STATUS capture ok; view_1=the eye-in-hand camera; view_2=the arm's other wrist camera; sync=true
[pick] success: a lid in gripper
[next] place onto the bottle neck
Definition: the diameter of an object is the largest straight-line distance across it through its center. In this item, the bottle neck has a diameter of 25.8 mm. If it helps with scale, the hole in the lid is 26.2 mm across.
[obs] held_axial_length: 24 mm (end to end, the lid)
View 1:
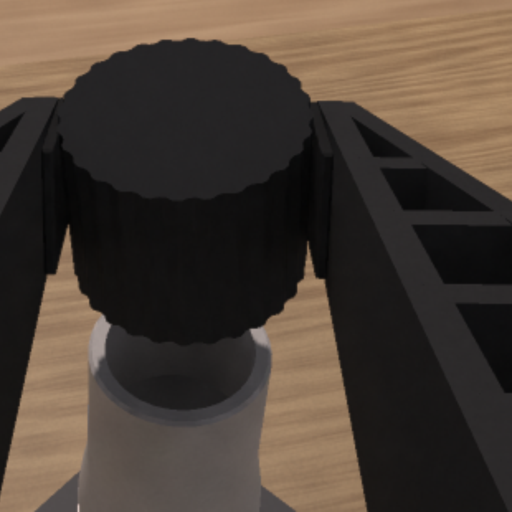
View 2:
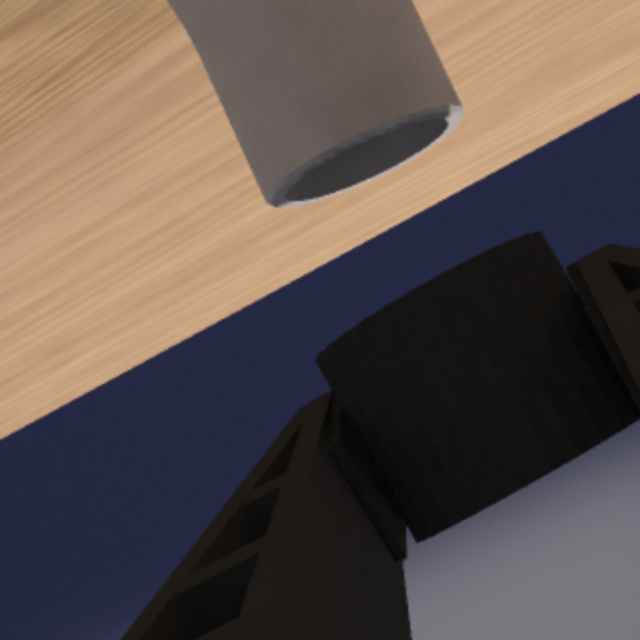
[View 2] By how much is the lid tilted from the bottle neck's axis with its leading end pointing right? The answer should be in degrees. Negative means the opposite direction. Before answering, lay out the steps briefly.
Leading end at [428, 297]
20 mm back along its center line: [514, 447]
If it were straight, that would be at [501, 453]
The difference has a component of 14.0 px right
At about 8.67 px/mm, that's 14.0 / 8.67 = 1.6 mm
Its rear end leans asin(1.6 / 20) = 5° that way, so its leading end points left
=> -5
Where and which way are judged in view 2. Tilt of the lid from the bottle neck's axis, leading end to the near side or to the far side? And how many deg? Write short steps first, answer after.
If it were straight, the lid would be seen about 84° from end-on
It's seen about 84° from end-on
Its rear end leans 84 - 84 = 0°
=> 0°
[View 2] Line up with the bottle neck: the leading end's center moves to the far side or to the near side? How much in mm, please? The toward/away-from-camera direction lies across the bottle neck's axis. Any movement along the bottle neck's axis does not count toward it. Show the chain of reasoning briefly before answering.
View 2: leading end at [428, 297], bottle neck at [367, 161]
View 1: leading end at [189, 255], bottle neck at [180, 348]
Let g be the gap along the axis, d the offset away from view 2's camera, and s the offset to the right in view 2
s ≈ -0.2 mm
In view 2 it looks 17.5 mm out along the axis: 0.98 g + 0.2 d = 17.5
In view 1 it looks 12.0 mm out along the axis: 0.64 g + 0.77 d + 0.05 s = 12.0
Solving: g = 17.7 mm, d = 0.9 mm
=> 0.9 mm to the near side
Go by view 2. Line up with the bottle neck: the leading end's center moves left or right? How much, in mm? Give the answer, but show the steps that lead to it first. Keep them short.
Leading end at [428, 297], bottle neck at [367, 161]
Gap along the axis ≈ 17.7 mm
Pushed straight on, it lands at [366, 163]
Its miss has a component of 1.9 px left
Scale that way ≈ 8.46 px/mm
Offset = 1.9 / 8.46 = 0.2 mm
=> 0.2 mm right
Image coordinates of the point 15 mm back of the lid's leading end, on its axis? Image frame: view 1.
[186, 169]
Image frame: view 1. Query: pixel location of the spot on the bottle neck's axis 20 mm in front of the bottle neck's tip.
[188, 247]
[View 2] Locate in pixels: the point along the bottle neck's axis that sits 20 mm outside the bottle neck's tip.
[438, 314]
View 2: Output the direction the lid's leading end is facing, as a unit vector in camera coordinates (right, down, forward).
[-0.49, -0.86, 0.13]
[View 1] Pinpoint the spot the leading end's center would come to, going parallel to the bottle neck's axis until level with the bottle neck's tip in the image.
[182, 343]
